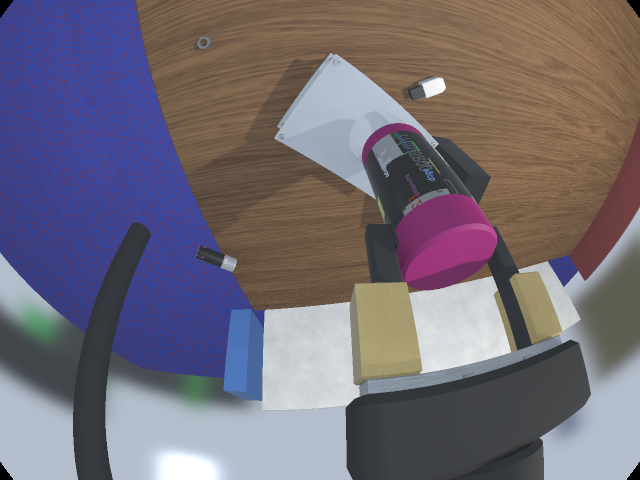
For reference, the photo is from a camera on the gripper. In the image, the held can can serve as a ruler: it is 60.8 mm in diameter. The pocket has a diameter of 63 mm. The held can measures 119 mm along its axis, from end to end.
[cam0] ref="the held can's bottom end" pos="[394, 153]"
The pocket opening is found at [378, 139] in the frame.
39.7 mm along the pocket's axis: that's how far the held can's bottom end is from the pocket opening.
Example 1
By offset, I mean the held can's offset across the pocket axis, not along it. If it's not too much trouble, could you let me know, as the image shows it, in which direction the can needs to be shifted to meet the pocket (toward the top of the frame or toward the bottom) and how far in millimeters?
Toward the bottom of the frame, 3.1 mm

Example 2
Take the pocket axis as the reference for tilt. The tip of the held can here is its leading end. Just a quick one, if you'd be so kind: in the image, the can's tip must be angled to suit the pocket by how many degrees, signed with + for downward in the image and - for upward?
+4°

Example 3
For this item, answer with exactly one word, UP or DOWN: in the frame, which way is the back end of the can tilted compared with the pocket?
DOWN

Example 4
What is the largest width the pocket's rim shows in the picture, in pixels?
59

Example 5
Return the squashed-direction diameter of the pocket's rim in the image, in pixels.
54

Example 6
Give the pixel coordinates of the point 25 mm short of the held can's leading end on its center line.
[403, 168]

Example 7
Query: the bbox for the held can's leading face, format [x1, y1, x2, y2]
[363, 124, 423, 178]

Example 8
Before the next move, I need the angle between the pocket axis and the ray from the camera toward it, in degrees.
28

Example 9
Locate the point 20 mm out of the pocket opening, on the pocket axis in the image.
[384, 147]

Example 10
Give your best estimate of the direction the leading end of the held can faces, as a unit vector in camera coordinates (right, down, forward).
[-0.06, -0.76, 0.65]

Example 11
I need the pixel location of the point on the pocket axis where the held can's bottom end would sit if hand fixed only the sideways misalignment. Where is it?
[391, 156]

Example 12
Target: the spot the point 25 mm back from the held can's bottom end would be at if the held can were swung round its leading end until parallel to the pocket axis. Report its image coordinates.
[404, 166]

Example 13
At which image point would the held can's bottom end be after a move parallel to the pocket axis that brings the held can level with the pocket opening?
[381, 136]
